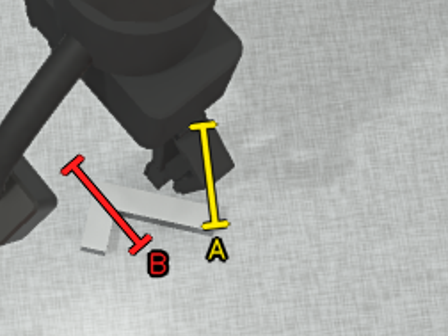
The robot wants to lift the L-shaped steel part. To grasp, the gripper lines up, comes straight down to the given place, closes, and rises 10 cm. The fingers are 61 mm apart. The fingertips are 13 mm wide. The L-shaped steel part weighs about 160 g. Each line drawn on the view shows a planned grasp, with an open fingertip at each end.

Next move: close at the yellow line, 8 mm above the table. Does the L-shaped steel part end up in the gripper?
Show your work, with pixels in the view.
Open fingertips: (202, 125) and (215, 225)
Way in: a finger hits the L-shaped steel part at (216, 223).
Answer: No.
